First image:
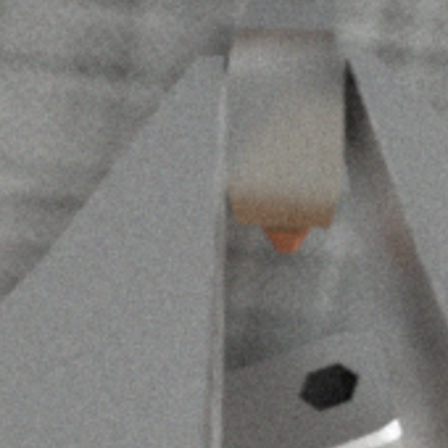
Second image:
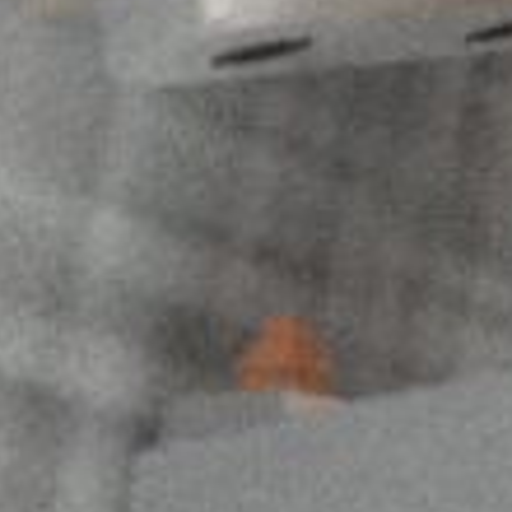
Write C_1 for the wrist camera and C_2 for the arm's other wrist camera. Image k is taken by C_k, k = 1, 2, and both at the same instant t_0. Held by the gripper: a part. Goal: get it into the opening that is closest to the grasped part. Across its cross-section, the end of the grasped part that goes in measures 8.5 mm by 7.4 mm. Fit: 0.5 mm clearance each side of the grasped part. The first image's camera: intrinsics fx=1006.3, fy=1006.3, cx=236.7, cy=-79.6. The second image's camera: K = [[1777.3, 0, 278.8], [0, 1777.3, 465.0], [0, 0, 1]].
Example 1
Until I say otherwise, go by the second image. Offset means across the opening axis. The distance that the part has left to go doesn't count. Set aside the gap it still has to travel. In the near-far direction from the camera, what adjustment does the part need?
Move it nearer the camera.
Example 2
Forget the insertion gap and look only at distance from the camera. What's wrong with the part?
Too far from the camera.
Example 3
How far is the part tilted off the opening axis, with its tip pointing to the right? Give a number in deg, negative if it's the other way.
14
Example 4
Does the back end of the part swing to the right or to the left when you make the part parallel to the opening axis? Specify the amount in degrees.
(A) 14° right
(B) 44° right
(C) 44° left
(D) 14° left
A
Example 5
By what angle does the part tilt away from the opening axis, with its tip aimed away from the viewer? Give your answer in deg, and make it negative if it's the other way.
8
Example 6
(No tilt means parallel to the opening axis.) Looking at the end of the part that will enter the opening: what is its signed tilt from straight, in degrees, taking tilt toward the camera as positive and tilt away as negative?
-8°
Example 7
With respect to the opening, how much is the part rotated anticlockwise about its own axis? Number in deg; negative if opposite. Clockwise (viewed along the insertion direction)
-15
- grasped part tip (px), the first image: (285, 248)
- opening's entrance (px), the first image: (329, 386)
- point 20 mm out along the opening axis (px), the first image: (294, 276)
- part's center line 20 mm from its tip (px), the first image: (287, 122)
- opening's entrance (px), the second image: (261, 52)
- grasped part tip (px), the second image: (286, 319)
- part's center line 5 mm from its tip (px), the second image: (282, 377)
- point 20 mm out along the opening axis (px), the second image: (308, 287)
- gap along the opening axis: 22.3 mm
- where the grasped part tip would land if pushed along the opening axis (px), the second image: (235, 64)
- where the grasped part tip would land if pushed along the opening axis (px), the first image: (324, 368)
